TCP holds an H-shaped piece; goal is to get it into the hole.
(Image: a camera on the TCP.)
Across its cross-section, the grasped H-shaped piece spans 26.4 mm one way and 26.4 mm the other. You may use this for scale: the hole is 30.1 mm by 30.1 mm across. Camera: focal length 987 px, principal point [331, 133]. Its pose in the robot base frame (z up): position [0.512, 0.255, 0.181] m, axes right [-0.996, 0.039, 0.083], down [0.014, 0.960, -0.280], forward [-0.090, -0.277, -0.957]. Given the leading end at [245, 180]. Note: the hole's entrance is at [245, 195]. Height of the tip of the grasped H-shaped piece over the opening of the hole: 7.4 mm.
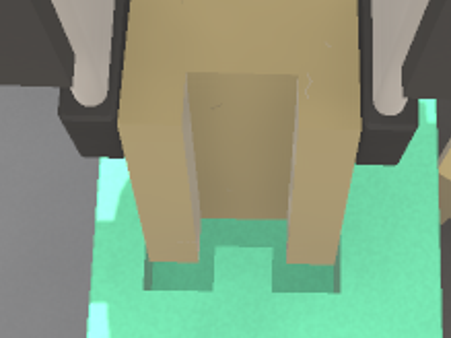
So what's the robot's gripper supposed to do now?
Tilt the H-shaped piece's rear end 13° down in the image, pivoting on its leading end. Then push it straight in.

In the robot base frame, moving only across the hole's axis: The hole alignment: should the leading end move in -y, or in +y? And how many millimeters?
+y, 0.6 mm

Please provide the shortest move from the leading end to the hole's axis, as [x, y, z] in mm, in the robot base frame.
[0.0, 0.6, 0.0]

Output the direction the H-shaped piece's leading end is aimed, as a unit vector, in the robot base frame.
[0.00, 0.22, -0.97]

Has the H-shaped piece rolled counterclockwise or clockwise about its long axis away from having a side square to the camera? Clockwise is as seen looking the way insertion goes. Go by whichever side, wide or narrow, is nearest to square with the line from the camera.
Clockwise

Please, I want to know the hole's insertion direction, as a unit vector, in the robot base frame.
[0.00, 0.00, -1.00]
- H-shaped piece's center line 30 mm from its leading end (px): [244, 72]
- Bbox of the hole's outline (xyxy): [143, 101, 341, 293]
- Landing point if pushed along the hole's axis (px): [245, 191]
